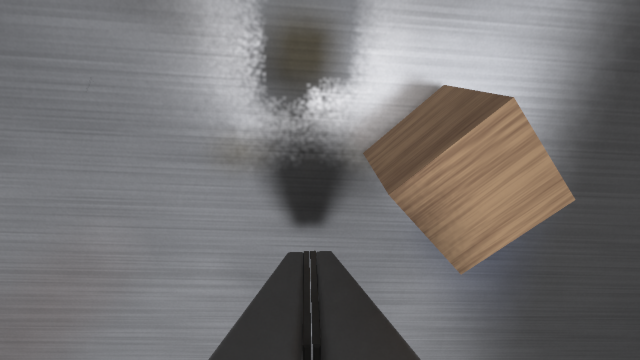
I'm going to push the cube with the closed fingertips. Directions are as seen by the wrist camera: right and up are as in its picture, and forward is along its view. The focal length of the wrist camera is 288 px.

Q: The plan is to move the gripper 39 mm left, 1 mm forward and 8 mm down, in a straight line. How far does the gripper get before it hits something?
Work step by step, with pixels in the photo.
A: Path of the gripper's tip: (310, 268) to (178, 293)
Height above the table: 16 mm to 16 mm
Nothing is in the way.
Answer: All the way
